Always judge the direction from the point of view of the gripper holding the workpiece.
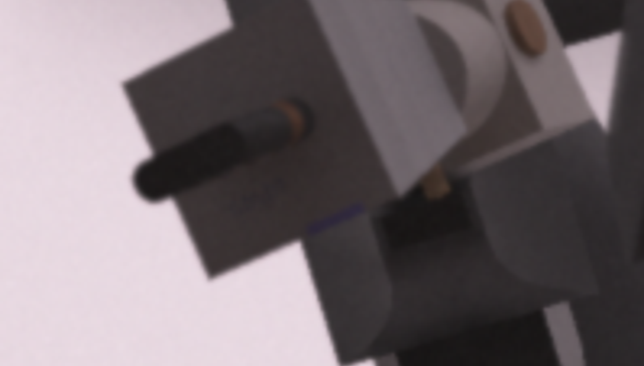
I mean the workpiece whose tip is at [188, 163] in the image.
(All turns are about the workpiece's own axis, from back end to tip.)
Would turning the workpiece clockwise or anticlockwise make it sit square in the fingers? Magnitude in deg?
anticlockwise, 8°
